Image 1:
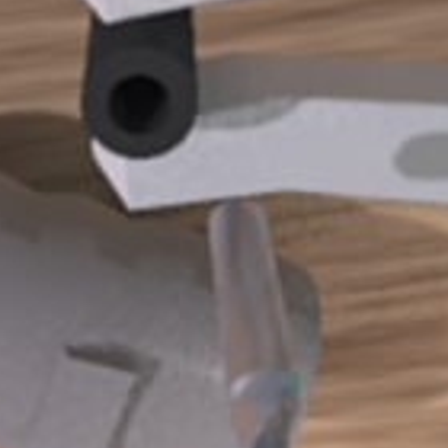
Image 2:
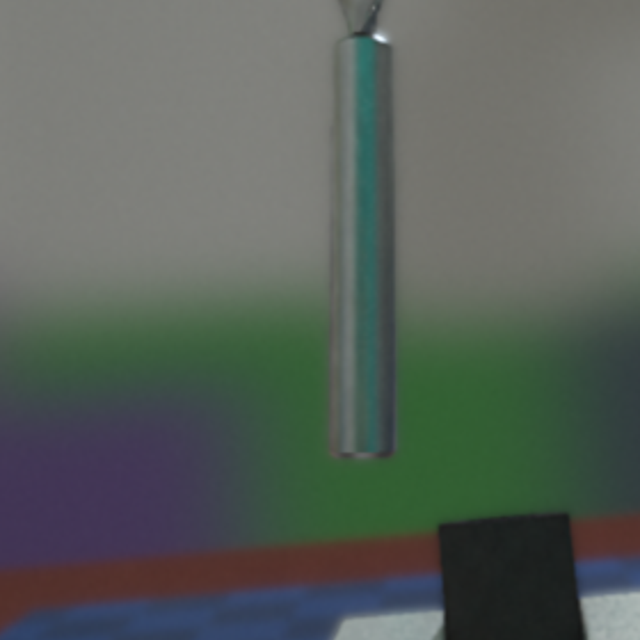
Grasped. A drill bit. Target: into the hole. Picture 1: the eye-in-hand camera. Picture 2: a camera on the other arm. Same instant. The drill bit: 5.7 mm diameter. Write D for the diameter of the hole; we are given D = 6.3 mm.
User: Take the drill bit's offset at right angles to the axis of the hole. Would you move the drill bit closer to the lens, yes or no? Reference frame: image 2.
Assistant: No
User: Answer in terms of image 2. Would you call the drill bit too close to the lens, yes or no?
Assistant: Yes
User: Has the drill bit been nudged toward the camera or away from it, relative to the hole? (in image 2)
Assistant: Toward it
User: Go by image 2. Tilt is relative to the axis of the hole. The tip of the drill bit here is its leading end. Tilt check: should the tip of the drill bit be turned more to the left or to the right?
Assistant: right
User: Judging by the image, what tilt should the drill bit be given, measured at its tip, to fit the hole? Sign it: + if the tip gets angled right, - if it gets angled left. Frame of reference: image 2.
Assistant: 4.0°
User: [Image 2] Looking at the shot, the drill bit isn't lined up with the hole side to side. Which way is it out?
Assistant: Left
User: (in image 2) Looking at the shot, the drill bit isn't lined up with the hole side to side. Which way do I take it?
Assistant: Right
